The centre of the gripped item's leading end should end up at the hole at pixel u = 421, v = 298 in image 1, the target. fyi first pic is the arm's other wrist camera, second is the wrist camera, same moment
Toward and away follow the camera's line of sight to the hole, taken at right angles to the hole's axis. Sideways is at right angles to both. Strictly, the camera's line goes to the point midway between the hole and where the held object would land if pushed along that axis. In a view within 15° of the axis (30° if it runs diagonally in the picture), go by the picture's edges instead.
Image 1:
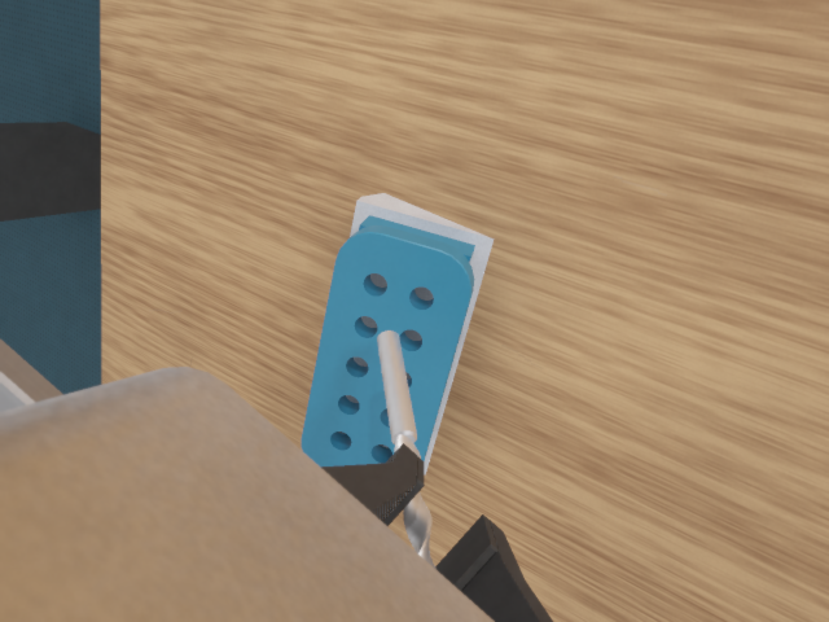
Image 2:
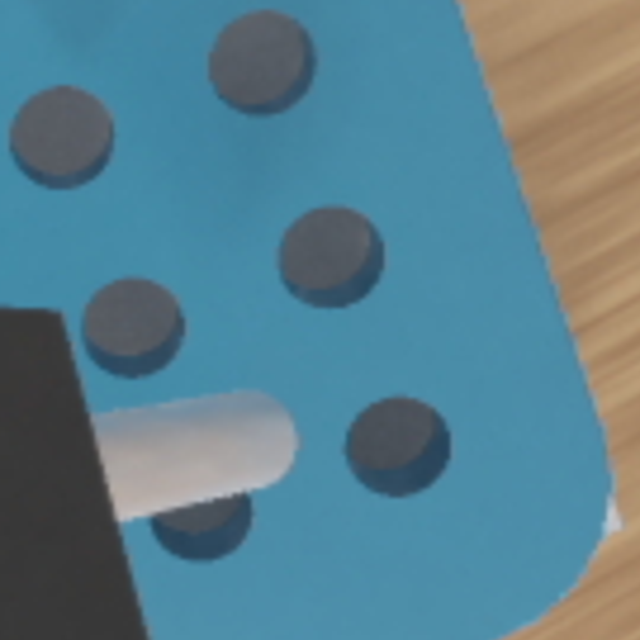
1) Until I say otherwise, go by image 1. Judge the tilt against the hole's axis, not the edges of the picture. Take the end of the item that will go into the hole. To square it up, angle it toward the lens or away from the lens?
Away from the lens
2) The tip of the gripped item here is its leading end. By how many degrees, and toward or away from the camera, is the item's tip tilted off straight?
12 degrees, toward the camera.
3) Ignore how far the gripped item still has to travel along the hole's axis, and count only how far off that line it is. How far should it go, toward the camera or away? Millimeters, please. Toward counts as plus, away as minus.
+9.0 mm
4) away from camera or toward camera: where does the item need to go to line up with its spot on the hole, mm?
toward camera, 9.0 mm
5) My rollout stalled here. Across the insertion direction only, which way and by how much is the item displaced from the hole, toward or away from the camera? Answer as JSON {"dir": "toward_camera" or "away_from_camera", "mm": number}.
{"dir": "away_from_camera", "mm": 9.0}
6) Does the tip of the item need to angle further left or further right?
Further right
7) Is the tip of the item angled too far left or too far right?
Too far left
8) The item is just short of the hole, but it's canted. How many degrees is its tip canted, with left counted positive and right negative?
+27°
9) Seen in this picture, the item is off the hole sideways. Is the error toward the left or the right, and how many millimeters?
Toward the left, 3.2 mm
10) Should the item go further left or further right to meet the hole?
right
